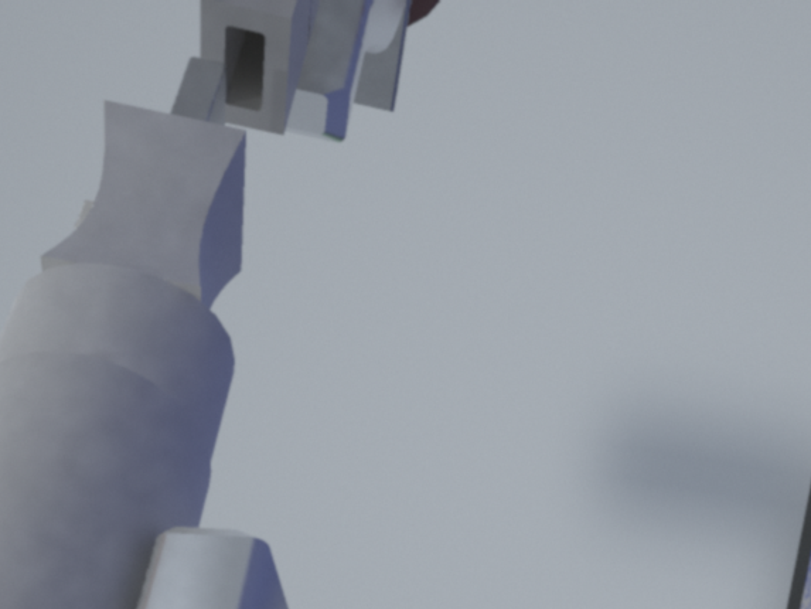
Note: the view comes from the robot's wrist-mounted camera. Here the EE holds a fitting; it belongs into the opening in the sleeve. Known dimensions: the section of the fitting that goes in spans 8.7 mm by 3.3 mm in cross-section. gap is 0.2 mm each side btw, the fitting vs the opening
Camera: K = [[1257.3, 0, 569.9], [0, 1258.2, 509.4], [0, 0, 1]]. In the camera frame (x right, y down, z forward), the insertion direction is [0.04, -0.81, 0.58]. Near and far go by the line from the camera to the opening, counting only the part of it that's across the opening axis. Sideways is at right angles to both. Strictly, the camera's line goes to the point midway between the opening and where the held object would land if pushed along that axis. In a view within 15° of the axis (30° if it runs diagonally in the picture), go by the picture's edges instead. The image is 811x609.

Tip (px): (208, 96)
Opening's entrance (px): (244, 69)
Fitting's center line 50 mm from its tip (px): (65, 529)
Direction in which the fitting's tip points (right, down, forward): [0.04, -0.81, 0.58]
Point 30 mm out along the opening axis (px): (175, 288)
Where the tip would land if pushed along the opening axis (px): (218, 65)
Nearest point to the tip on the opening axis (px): (234, 100)
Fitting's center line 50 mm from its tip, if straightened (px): (62, 529)

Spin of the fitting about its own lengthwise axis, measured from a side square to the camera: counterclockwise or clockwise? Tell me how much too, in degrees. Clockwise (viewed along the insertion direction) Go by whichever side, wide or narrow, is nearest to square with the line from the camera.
Counterclockwise, 13.6 deg

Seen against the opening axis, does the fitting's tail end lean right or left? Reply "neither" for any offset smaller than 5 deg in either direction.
neither
